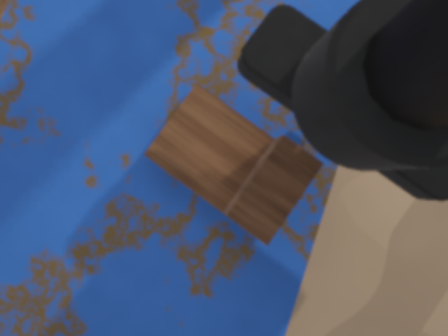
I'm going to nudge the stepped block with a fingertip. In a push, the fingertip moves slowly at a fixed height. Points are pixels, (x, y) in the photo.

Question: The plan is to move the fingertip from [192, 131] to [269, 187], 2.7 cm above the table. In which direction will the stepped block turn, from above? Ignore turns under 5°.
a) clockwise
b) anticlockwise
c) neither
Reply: c
